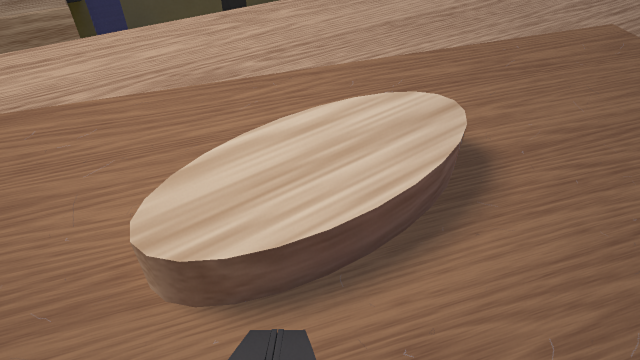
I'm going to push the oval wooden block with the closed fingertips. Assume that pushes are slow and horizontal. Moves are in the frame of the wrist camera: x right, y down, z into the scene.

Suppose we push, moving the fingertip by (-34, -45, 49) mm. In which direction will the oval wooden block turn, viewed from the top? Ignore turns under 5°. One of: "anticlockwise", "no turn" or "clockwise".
clockwise

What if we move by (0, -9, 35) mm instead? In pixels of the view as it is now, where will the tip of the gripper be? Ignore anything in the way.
(286, 279)

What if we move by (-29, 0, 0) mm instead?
(183, 336)
